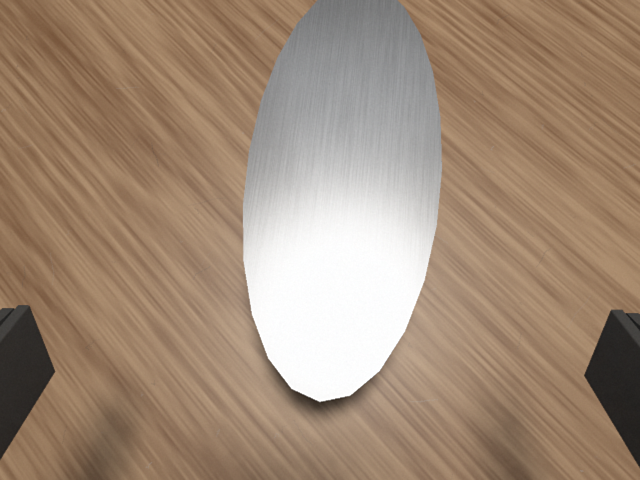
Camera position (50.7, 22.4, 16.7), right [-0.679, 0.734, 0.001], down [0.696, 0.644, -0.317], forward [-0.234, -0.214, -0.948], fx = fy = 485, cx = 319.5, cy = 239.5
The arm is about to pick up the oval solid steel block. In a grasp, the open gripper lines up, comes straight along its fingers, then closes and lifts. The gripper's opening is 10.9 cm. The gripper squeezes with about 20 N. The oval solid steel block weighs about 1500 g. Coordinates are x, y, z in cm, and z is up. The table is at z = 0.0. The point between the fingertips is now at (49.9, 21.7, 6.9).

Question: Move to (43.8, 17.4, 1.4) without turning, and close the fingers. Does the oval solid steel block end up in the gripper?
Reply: Yes.

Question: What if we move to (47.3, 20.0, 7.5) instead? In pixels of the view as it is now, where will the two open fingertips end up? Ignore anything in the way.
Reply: (81, 186) and (610, 190)

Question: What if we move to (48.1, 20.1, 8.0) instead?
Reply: (41, 207) and (607, 211)

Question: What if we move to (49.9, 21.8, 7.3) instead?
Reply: (37, 340) and (611, 344)
